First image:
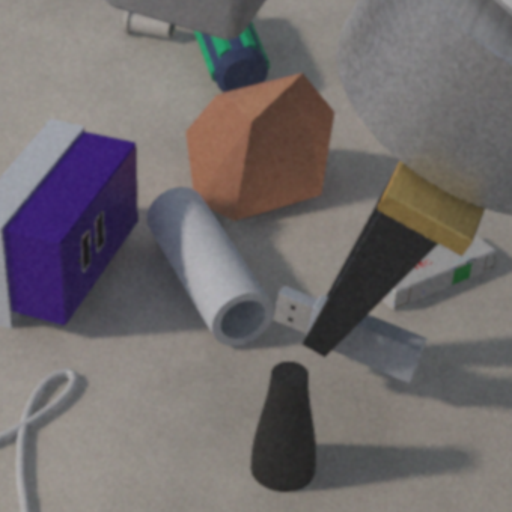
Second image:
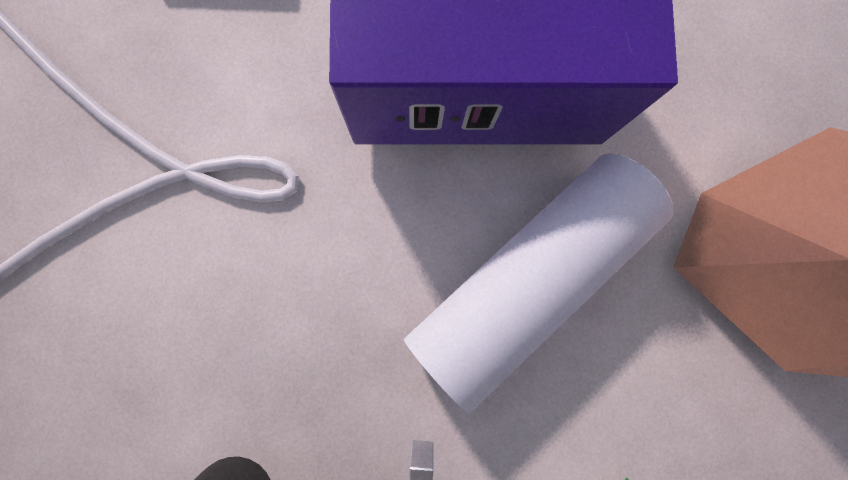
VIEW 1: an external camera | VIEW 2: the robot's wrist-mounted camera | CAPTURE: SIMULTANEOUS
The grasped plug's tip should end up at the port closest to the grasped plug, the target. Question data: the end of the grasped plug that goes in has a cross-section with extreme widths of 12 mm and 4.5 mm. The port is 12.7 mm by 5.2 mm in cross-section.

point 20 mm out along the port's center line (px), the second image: (427, 211)
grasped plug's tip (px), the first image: (278, 302)
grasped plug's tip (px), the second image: (422, 453)
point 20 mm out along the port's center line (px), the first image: (140, 264)
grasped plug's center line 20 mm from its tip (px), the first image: (336, 326)
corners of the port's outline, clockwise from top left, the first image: (88, 231), (89, 261), (83, 270), (81, 240)
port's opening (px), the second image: (426, 117)

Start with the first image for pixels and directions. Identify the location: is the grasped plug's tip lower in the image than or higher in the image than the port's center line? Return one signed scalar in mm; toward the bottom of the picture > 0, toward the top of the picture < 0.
+1

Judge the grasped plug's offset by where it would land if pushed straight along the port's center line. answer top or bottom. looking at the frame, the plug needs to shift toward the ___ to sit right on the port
top
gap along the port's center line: 68 mm

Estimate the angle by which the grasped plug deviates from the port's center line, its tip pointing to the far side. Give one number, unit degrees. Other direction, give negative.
-1.4

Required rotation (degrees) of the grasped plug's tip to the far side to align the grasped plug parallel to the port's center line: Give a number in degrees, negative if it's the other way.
+1.4
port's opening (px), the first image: (85, 251)

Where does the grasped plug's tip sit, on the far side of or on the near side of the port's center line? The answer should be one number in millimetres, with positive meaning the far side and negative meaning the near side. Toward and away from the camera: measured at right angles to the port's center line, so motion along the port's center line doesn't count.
-1
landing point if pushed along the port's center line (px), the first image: (84, 255)
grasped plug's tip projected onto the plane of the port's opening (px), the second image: (419, 119)
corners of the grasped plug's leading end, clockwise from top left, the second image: (411, 439), (433, 441), (433, 469), (409, 467)

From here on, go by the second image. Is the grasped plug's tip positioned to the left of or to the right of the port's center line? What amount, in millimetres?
1 mm left
